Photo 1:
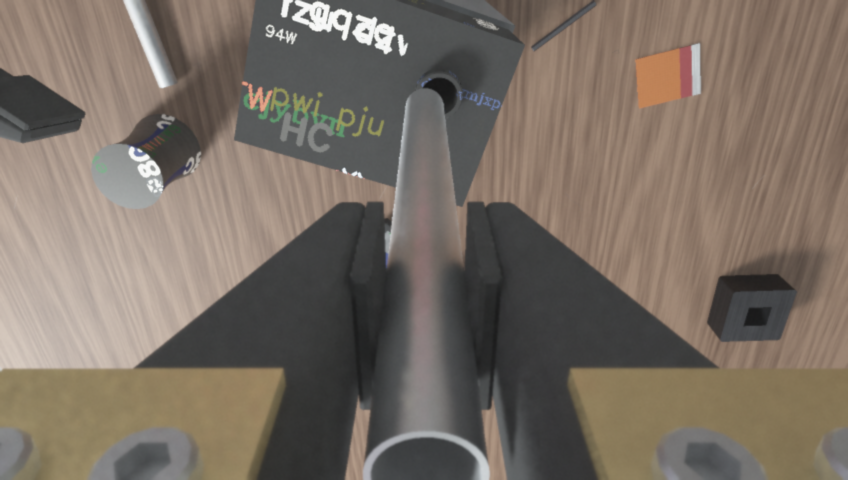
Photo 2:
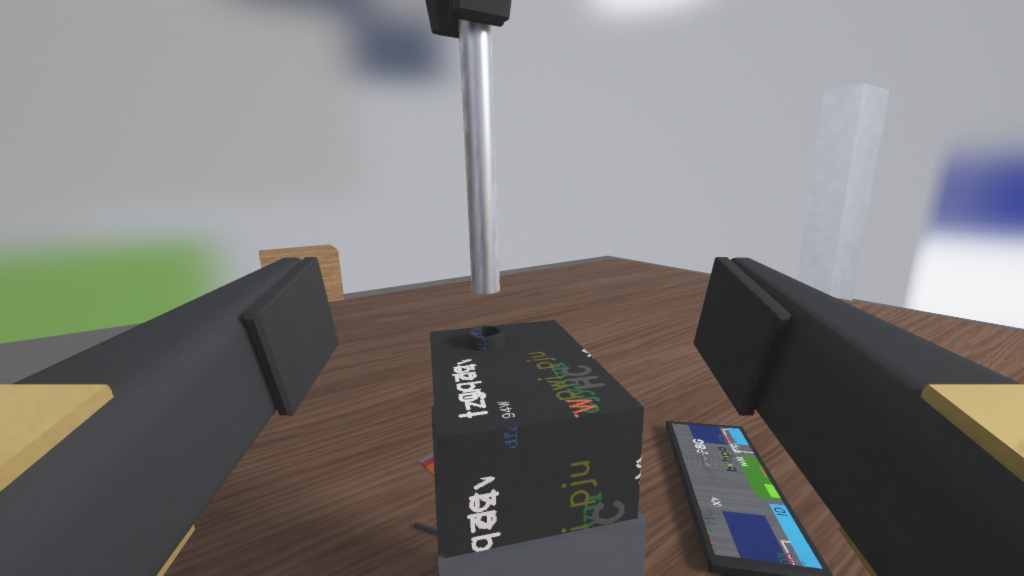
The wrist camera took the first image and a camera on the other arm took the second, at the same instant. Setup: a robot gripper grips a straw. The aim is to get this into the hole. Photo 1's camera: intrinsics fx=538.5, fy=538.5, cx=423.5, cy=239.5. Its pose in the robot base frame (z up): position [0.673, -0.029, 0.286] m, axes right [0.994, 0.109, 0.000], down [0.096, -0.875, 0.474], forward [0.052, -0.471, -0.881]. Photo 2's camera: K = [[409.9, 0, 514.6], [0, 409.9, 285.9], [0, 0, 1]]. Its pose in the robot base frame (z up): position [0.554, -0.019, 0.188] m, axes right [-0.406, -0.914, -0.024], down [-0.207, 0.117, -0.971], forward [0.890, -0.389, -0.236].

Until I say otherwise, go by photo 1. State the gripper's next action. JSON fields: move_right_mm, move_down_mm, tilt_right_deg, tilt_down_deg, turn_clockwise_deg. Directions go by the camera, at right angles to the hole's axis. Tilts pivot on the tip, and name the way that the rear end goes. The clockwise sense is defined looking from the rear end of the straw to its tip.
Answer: {"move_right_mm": 3.9, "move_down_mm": 1.1, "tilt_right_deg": 0, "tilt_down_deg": 0, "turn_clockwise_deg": 0}
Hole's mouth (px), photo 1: [439, 96]
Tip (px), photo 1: [424, 107]
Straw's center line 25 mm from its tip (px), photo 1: [424, 139]
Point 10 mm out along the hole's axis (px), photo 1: [440, 106]
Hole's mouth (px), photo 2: [485, 331]
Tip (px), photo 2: [485, 290]
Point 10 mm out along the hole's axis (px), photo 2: [484, 303]
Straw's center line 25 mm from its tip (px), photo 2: [482, 213]
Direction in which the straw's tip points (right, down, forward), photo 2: [0.02, 0.97, 0.24]
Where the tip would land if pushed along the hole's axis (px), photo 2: [487, 335]
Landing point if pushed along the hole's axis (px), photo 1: [424, 92]
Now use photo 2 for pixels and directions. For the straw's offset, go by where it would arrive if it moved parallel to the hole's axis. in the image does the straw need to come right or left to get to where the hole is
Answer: left
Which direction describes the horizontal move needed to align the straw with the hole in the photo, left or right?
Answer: Left
